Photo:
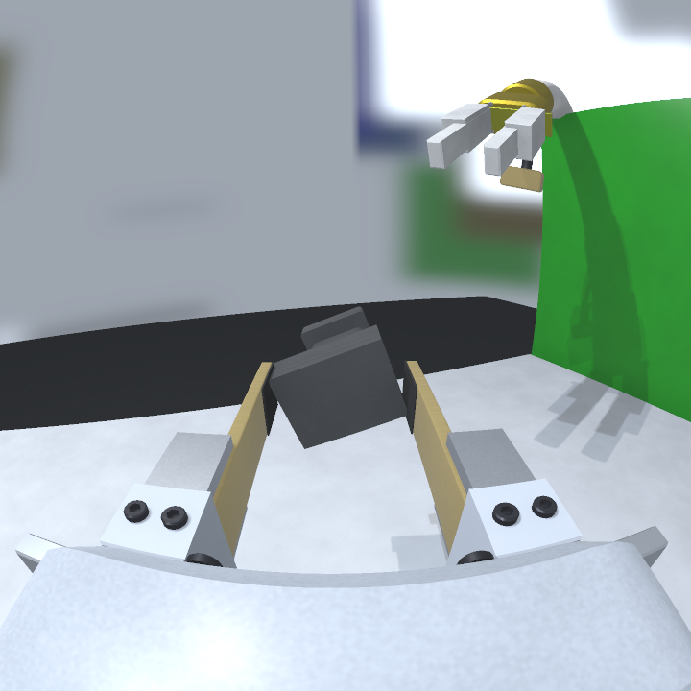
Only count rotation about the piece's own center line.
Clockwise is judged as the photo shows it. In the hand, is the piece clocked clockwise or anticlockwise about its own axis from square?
anticlockwise
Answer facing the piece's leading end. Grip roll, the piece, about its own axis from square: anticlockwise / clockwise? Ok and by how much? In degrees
21° clockwise
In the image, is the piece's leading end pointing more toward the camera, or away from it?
away
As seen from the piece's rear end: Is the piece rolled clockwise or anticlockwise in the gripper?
anticlockwise
